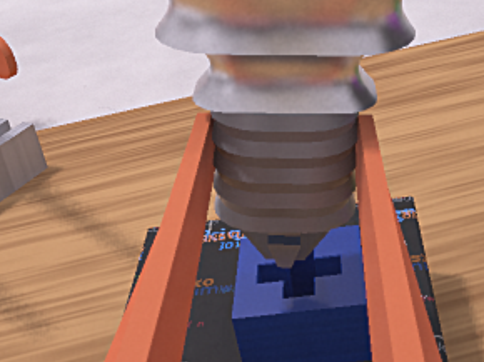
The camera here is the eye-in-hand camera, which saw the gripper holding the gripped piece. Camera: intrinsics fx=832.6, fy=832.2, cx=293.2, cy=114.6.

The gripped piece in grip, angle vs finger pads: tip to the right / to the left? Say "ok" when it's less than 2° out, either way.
ok
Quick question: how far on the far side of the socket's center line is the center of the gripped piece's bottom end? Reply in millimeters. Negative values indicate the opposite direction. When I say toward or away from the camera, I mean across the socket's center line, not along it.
-4.8
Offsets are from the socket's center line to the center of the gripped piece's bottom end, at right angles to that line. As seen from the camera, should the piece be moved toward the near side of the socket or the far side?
far
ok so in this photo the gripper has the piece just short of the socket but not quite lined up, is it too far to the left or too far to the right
too far to the left
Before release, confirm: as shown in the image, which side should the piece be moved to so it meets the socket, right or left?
Right
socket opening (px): (299, 269)
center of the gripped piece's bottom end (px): (285, 256)
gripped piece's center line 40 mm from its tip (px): (285, 61)
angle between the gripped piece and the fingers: 90.0°
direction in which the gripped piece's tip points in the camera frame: [0.00, 0.90, 0.44]
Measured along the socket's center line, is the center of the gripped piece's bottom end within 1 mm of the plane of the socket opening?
no
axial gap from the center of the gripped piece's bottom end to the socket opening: 7.3 mm
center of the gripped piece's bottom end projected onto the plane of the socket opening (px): (291, 286)
